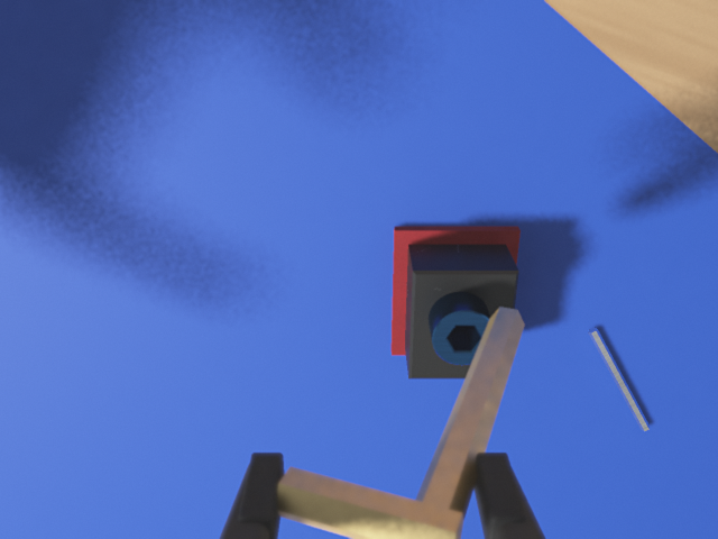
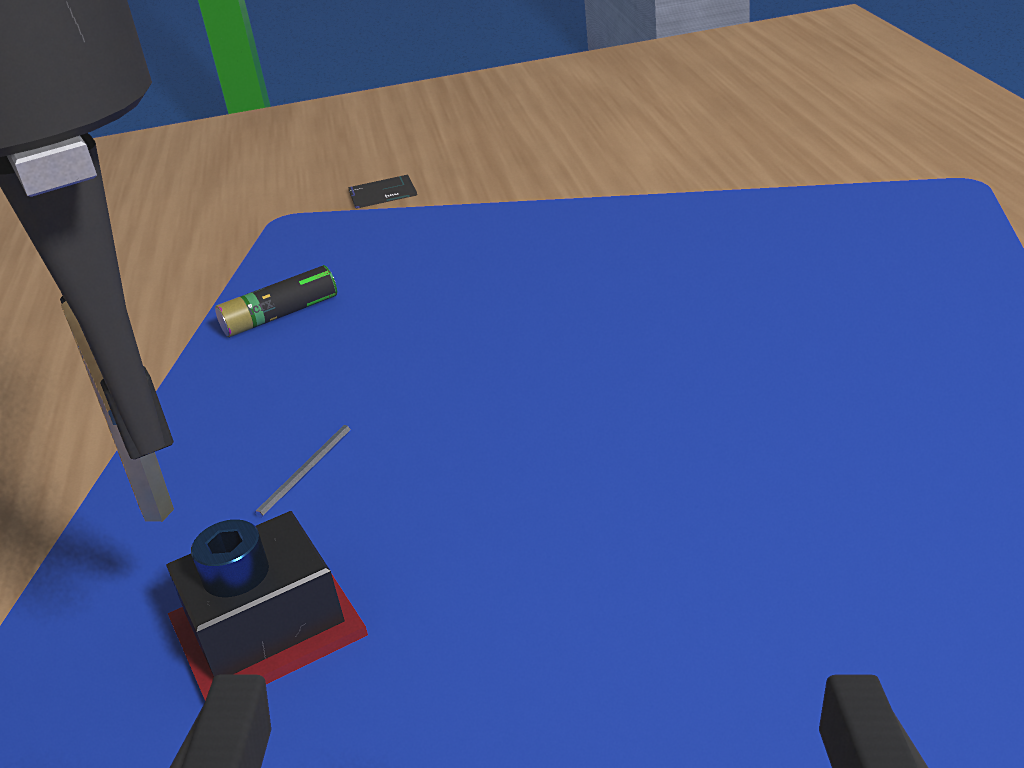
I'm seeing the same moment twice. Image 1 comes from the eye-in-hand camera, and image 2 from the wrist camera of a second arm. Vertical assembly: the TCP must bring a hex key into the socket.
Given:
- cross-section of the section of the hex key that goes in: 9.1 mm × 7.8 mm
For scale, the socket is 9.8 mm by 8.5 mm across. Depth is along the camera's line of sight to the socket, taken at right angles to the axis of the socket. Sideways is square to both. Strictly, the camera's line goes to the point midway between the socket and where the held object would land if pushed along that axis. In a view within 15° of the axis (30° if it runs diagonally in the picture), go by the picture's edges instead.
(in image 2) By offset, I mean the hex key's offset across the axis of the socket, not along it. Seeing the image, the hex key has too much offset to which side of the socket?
The left
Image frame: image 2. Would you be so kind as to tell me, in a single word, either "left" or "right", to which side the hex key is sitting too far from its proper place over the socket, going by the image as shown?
left
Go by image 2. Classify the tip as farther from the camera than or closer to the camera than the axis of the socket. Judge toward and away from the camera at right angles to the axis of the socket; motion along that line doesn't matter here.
farther
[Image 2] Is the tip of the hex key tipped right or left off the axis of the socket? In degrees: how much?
1.2° left
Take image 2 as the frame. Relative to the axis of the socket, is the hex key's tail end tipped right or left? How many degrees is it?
1.2° right
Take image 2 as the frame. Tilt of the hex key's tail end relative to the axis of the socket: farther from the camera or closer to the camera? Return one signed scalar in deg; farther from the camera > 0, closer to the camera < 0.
-20.7
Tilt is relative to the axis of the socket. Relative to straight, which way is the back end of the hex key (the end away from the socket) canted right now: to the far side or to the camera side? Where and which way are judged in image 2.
Camera side
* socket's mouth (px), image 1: x=464, y=339
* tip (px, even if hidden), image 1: x=507, y=320
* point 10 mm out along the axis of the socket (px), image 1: x=469, y=358
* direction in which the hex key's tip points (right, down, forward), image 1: [0.35, -0.41, 0.84]
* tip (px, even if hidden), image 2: x=157, y=509
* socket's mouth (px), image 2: x=224, y=541
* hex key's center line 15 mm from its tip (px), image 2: x=146, y=479
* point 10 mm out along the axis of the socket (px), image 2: x=214, y=513
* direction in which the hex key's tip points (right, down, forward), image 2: [-0.06, 0.61, 0.79]
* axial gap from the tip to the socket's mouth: 11.7 mm
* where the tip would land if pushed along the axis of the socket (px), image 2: x=169, y=542
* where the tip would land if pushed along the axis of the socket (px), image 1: x=499, y=299
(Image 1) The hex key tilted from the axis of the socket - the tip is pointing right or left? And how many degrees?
19.3° right
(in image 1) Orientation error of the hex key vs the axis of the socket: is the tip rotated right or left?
right
